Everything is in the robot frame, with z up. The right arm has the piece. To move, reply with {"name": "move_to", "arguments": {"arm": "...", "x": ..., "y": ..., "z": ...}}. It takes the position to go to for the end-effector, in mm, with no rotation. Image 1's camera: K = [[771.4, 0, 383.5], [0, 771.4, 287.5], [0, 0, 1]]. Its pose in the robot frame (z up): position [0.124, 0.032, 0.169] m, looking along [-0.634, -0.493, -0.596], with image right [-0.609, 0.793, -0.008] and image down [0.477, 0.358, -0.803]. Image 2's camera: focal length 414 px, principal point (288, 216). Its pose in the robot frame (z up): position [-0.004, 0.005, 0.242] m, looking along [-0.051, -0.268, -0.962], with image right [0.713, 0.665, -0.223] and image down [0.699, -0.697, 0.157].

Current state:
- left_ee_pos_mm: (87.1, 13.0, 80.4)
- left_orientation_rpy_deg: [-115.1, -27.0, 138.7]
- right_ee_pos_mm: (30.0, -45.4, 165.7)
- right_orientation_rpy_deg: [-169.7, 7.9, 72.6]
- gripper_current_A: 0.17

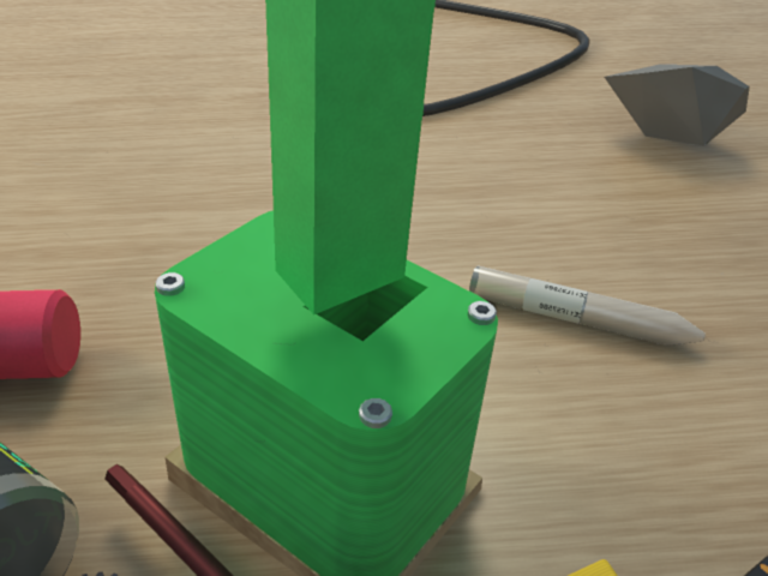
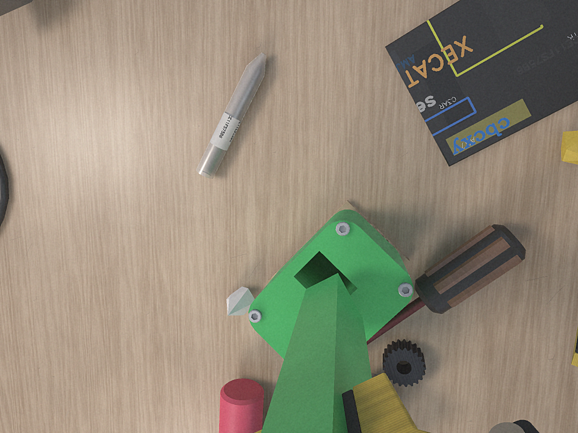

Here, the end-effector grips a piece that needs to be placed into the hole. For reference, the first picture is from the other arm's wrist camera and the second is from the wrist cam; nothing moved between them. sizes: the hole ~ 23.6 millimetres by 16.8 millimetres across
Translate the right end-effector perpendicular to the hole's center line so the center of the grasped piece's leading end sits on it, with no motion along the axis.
{"name": "move_to", "arguments": {"arm": "right", "x": 22.2, "y": -44.0, "z": 165.6}}
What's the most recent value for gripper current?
0.17 A
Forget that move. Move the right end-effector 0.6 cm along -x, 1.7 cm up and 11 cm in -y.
{"name": "move_to", "arguments": {"arm": "right", "x": 24.0, "y": -155.4, "z": 182.7}}
